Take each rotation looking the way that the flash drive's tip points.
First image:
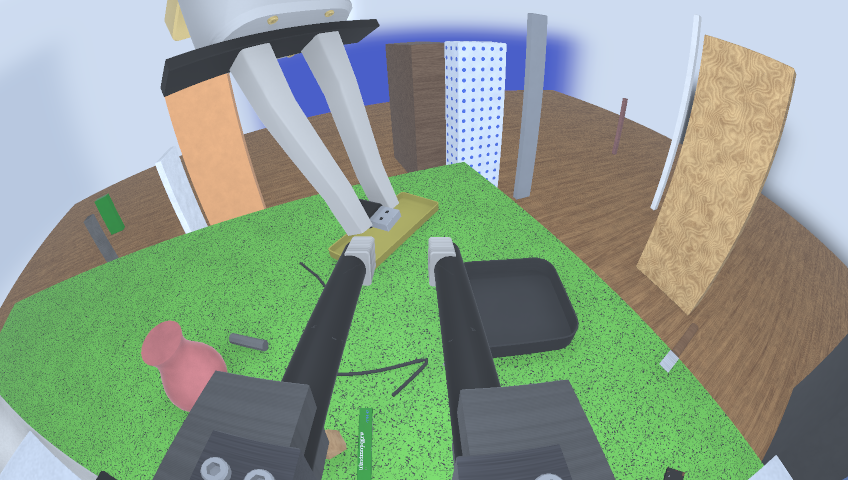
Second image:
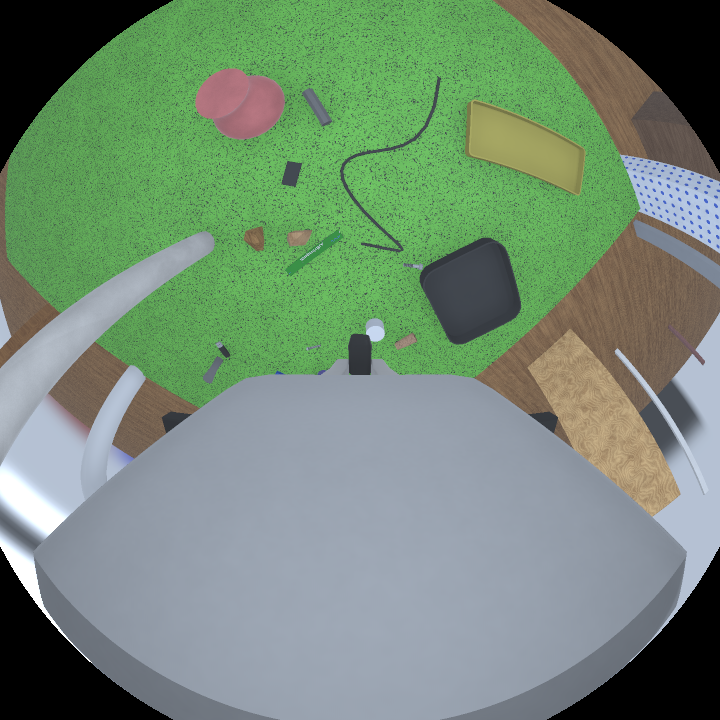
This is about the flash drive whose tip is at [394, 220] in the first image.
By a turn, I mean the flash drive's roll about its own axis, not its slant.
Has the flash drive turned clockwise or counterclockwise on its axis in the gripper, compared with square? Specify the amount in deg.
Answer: 11.2 degrees clockwise
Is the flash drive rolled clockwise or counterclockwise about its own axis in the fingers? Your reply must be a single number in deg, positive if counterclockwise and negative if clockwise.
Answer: -11.2
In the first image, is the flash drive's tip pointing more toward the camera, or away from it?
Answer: Toward
